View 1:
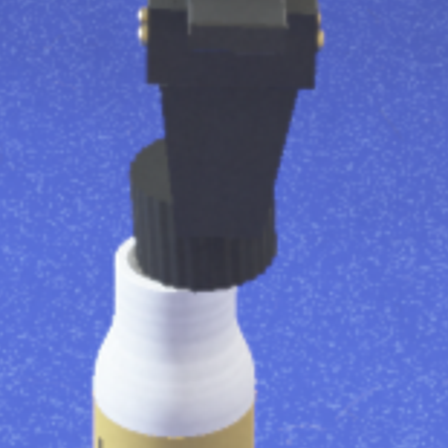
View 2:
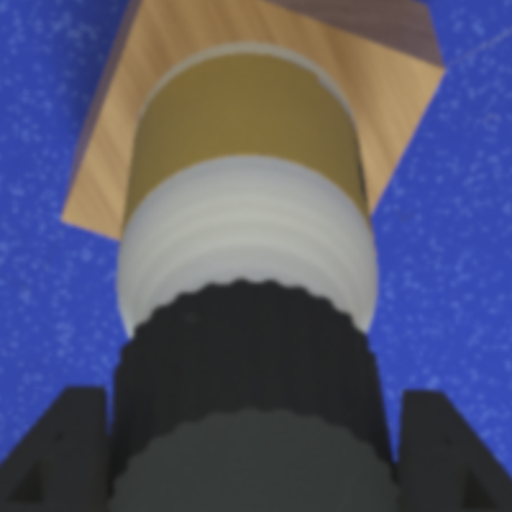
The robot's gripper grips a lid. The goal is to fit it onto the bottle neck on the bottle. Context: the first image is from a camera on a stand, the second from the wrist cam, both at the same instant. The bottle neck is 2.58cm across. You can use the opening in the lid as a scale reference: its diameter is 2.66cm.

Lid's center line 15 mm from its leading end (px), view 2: (251, 477)
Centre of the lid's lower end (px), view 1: (206, 251)
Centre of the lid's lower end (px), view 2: (245, 386)
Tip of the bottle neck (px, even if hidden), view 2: (247, 424)
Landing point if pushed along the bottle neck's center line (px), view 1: (206, 257)
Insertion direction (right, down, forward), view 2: [0.02, -0.59, 0.81]
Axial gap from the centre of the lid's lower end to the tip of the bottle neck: 1.3 mm
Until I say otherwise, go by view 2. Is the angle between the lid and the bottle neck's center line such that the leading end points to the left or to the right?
Left
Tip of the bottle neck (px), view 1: (176, 257)
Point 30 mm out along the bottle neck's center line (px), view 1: (177, 133)
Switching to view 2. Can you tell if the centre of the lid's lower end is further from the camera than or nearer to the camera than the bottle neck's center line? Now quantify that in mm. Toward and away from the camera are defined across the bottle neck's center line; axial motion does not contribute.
Nearer, 6.4 mm
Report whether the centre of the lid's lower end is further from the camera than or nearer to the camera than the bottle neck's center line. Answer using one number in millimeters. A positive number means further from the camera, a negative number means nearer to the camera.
-6.4
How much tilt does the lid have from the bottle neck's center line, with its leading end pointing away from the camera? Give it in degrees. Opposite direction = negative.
-4
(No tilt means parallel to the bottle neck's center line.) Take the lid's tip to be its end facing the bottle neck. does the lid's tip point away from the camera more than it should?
no
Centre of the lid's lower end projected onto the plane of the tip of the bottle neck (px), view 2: (245, 380)
